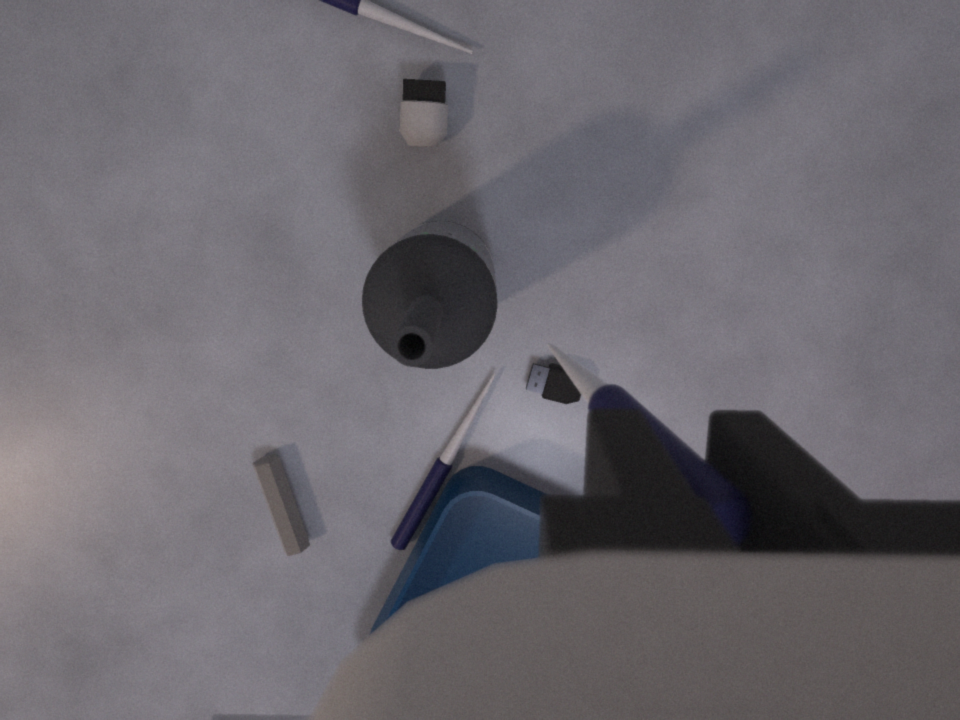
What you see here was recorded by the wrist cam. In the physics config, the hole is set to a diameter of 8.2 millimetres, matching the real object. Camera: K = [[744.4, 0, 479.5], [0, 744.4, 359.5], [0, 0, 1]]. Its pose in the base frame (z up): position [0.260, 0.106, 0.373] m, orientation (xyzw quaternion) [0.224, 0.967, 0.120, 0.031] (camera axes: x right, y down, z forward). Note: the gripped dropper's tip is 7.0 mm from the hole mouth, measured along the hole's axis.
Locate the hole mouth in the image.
(411, 346)
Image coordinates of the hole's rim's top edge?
(411, 333)
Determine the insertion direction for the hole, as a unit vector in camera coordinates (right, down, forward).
[0.01, -0.25, 0.97]
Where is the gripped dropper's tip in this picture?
(549, 345)
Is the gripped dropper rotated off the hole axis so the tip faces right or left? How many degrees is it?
left, 8 degrees
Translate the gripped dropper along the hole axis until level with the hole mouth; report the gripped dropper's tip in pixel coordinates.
(547, 339)
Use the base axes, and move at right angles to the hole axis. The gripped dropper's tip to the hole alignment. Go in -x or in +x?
+x
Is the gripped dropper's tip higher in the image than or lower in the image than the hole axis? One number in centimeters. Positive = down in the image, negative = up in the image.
-0.2
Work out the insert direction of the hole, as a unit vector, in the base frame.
[0.00, 0.00, -1.00]
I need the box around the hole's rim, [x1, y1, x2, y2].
[397, 333, 425, 359]
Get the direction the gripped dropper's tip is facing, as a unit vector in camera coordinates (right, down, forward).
[-0.14, -0.25, 0.96]
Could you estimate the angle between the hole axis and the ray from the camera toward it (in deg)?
14 degrees
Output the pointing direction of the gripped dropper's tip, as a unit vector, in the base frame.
[0.13, -0.07, -0.99]
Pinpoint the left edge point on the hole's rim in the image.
(397, 346)
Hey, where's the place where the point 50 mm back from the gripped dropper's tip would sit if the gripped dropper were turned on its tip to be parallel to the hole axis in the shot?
(569, 396)
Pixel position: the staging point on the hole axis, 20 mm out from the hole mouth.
(404, 363)
